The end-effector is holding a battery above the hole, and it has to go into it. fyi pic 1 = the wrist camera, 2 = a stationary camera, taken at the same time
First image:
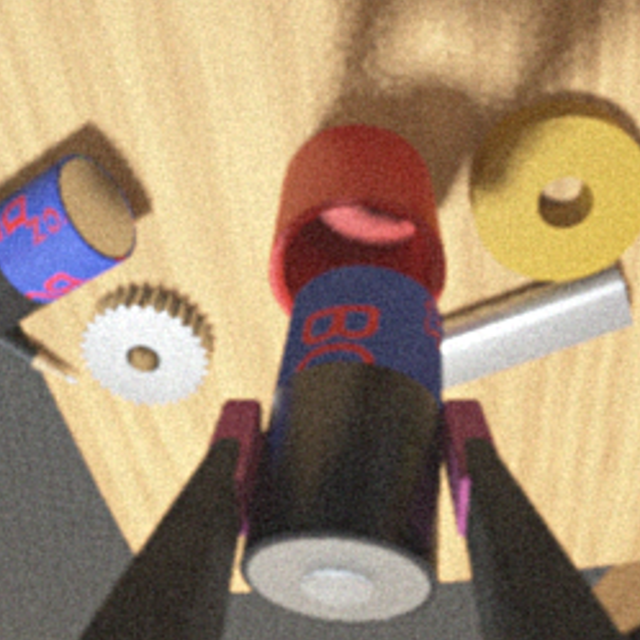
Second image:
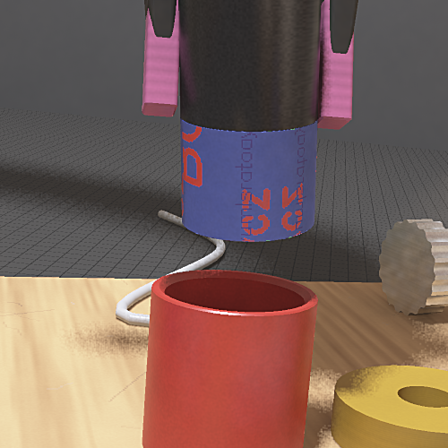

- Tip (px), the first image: (366, 324)
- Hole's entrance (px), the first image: (357, 276)
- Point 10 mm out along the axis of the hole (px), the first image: (358, 301)
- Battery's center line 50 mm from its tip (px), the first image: (344, 527)
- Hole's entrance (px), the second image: (235, 290)
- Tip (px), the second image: (248, 221)
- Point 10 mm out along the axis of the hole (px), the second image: (238, 251)
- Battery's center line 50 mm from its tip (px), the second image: (249, 16)
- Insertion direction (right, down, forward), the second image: [-0.09, 0.97, 0.23]
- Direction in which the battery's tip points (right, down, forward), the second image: [-0.02, 0.94, 0.35]
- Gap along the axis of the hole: 18.0 mm
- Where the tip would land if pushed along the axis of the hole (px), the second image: (242, 290)
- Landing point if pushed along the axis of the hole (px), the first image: (365, 277)
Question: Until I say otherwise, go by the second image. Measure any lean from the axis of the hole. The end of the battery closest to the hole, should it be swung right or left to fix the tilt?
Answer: It should be swung left.
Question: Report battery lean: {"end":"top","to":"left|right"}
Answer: {"end":"top","to":"left"}
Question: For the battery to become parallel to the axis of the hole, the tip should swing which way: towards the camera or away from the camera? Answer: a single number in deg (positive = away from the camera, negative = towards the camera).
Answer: -7
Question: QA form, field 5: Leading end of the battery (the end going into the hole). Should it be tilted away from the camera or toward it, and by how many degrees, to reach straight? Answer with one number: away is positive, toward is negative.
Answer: -7°
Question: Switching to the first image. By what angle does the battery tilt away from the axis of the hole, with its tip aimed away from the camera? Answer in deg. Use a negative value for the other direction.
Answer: -6
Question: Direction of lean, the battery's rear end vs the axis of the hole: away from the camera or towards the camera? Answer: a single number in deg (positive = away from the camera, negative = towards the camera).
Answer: 6
